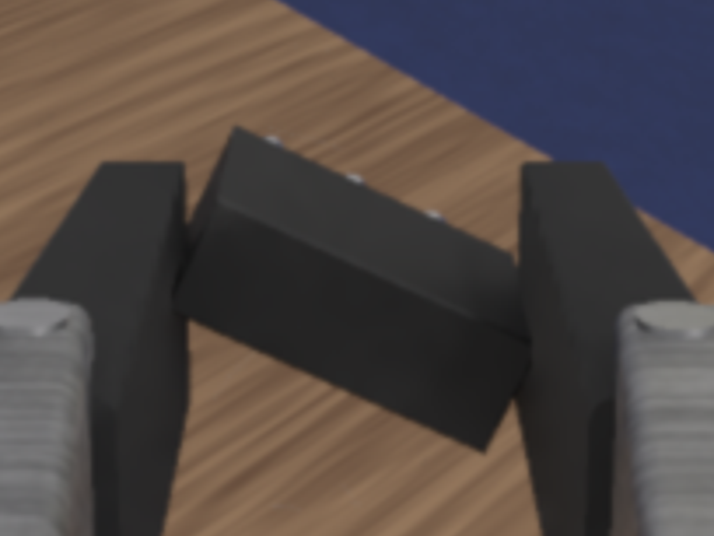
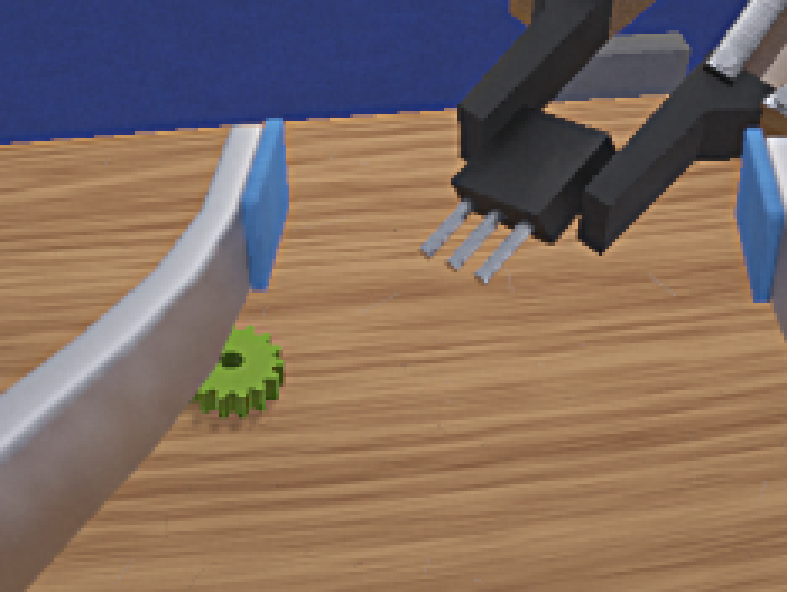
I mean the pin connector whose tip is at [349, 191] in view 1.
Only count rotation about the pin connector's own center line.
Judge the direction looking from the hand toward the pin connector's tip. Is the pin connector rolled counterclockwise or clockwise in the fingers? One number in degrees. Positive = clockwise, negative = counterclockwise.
+26

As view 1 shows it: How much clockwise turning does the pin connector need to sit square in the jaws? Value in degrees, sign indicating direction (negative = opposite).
-26
